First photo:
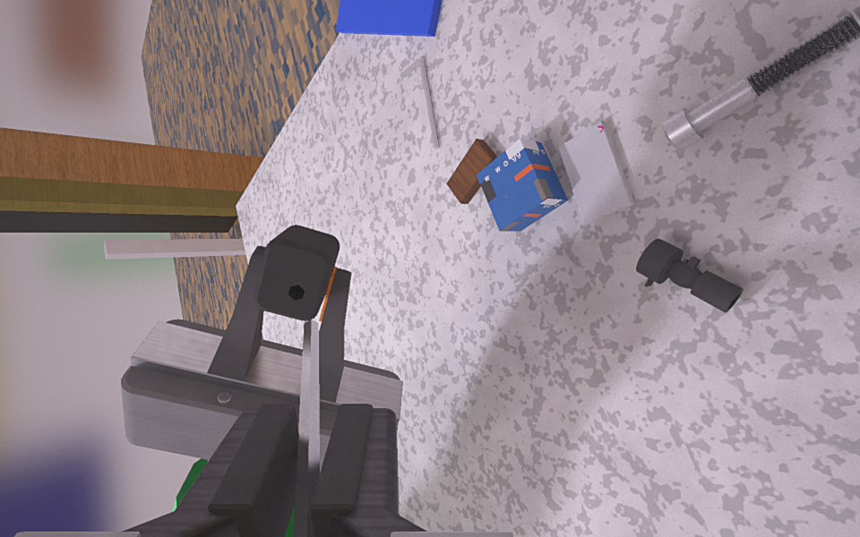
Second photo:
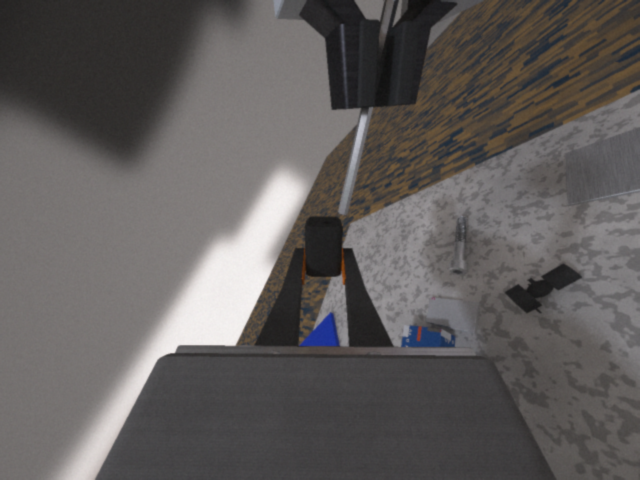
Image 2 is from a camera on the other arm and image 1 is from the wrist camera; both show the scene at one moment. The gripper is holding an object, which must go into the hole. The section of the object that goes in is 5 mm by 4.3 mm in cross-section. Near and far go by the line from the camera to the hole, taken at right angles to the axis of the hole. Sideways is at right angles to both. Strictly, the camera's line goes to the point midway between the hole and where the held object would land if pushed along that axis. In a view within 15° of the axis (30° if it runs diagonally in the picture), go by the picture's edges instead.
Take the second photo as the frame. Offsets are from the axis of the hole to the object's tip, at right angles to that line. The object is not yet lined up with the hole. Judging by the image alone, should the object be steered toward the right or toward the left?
Toward the left
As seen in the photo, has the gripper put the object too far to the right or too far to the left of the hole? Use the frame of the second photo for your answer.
It has put it too far to the right.
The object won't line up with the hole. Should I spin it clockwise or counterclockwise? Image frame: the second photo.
Spin it 13° clockwise.
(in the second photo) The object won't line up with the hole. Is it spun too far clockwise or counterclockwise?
It's spun 13° too far counterclockwise.
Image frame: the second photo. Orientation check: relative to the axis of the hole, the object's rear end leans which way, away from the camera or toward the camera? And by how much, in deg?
6° toward
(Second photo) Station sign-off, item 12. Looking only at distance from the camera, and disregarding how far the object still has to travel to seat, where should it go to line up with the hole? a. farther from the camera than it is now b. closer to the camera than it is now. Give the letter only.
a
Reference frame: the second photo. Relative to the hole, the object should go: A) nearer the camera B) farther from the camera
B
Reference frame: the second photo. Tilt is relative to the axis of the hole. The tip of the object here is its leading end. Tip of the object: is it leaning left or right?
Left.
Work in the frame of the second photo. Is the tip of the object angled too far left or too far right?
Too far left
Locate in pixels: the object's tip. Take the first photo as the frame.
[311, 325]
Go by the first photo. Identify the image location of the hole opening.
[296, 292]
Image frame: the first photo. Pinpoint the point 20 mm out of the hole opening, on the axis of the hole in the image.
[282, 314]
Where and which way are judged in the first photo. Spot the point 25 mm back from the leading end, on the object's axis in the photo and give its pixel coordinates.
[310, 375]
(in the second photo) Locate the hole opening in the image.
[327, 222]
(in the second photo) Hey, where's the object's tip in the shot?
[342, 213]
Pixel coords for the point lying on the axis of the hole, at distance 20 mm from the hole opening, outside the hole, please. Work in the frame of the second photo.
[327, 186]
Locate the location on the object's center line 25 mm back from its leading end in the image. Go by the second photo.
[354, 163]
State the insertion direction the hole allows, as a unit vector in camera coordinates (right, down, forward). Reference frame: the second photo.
[0.00, 0.93, 0.36]
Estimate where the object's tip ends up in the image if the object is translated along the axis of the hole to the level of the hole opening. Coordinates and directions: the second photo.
[342, 226]
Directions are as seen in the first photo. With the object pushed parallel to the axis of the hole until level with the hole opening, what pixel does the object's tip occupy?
[314, 318]
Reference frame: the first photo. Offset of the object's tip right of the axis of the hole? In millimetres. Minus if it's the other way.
9
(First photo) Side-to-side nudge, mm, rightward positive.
-9 mm
